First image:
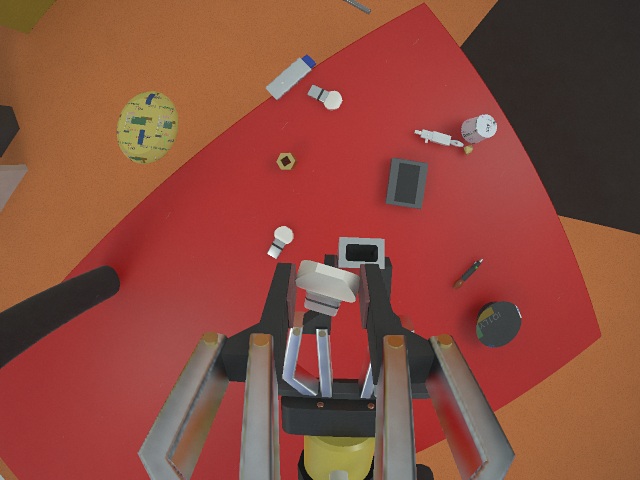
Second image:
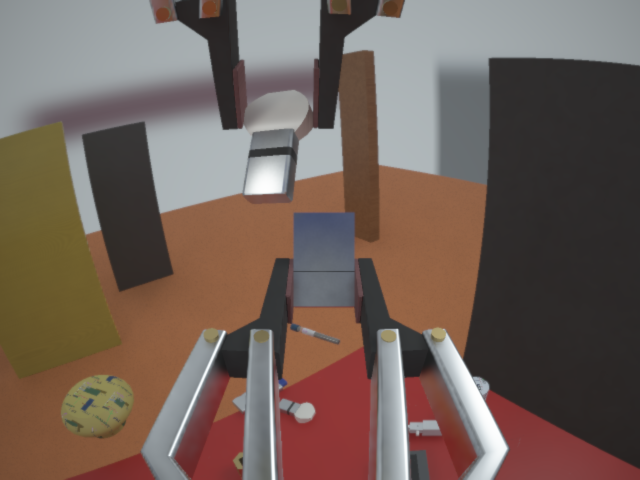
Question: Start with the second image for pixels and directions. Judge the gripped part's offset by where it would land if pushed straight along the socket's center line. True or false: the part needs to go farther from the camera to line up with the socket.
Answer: True
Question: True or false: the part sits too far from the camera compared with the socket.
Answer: False
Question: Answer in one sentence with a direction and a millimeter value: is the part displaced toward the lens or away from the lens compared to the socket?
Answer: It is displaced 25 mm toward the lens.
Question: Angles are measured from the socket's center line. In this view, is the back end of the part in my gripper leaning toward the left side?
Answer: No
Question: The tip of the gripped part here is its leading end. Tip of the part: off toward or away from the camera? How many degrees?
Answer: Toward, 12°
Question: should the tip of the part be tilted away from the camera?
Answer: yes
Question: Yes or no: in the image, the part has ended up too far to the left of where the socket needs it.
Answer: Yes
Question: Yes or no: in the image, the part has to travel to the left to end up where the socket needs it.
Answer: No
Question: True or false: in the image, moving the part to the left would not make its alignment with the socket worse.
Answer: False
